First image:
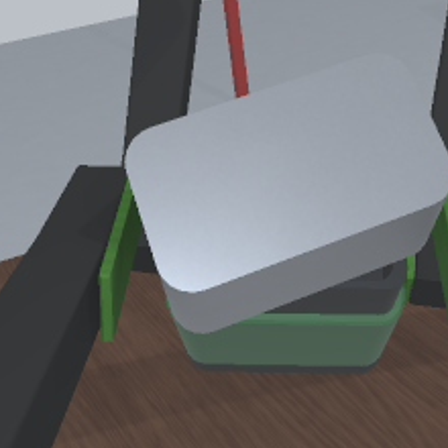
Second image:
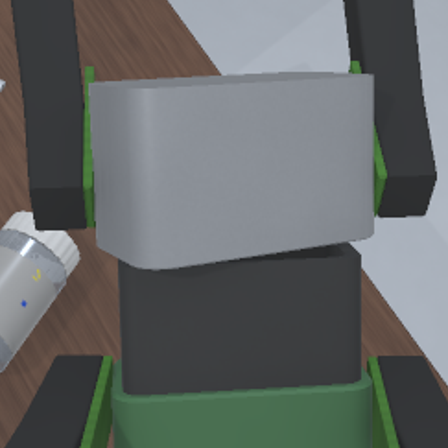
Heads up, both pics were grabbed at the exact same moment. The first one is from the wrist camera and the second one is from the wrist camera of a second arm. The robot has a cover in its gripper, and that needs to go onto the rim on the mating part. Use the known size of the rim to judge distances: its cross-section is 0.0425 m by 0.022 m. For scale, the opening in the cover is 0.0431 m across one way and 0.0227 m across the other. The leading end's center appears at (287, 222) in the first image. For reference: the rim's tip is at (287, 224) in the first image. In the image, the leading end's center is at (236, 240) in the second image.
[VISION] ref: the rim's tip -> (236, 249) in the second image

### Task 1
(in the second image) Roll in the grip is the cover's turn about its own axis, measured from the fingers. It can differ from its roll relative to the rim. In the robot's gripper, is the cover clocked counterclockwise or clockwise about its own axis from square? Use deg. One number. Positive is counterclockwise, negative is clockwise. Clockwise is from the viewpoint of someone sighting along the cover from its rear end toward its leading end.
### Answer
22
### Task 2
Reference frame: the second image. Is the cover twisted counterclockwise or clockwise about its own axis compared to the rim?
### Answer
counterclockwise
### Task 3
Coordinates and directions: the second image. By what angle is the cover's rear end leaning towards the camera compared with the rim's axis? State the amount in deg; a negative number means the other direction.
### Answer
1
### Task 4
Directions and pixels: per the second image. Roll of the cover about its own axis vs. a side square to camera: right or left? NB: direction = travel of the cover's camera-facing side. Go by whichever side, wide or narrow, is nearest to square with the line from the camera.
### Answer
right
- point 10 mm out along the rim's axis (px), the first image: (287, 208)
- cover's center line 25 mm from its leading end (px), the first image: (289, 174)
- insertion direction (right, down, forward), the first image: [-0.04, 0.46, 0.89]
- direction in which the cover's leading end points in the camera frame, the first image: [-0.05, 0.48, 0.88]
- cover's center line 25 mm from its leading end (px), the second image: (232, 102)
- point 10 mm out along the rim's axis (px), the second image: (235, 195)
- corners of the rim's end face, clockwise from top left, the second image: (119, 242), (339, 233), (365, 257), (117, 268)
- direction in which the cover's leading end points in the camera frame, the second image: [0.03, 0.99, 0.15]
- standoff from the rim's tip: 1.8 mm
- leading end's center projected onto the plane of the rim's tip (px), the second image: (236, 249)
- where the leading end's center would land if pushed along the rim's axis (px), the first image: (287, 224)
